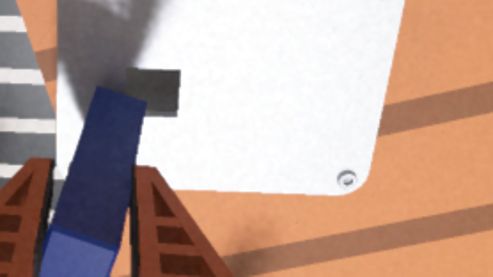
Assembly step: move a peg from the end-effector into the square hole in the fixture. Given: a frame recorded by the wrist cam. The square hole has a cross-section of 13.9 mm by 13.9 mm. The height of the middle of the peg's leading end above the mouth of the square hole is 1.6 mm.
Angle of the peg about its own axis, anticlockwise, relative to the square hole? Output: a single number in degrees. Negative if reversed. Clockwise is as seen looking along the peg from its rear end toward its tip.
-15
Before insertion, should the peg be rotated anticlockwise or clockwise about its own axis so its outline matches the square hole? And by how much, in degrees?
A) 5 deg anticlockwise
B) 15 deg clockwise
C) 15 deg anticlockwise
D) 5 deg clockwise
C
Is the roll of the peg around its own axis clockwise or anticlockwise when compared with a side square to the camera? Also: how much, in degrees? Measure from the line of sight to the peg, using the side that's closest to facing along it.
4 deg clockwise
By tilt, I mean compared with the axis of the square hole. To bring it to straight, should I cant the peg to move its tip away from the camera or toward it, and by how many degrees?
Tip toward the camera, 3°
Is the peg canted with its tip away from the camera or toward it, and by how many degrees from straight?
Tip away from the camera, 3°
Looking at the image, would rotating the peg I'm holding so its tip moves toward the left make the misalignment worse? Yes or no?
No
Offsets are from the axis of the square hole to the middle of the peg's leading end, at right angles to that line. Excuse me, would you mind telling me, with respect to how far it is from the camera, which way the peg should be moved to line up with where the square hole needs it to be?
Nearer the camera
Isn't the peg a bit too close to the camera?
No
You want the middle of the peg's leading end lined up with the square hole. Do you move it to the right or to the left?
Right
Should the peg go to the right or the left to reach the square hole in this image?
The right
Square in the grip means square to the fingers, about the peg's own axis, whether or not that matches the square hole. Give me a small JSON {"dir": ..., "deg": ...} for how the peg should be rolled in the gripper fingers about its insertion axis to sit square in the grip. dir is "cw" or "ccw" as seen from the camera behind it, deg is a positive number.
{"dir": "ccw", "deg": 13}
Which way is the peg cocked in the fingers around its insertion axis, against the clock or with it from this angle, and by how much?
With the clock, 13°
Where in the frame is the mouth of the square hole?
(152, 93)
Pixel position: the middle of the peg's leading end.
(114, 114)
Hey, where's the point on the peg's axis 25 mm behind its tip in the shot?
(101, 165)
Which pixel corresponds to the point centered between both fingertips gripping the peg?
(92, 178)
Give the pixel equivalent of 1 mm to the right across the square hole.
4.0
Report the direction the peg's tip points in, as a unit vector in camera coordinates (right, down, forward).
[0.16, -0.38, 0.91]
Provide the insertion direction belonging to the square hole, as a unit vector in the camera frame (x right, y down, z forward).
[0.04, -0.41, 0.91]
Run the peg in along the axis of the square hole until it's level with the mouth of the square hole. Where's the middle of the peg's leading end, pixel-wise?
(114, 111)
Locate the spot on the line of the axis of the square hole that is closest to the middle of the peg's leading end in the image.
(152, 96)
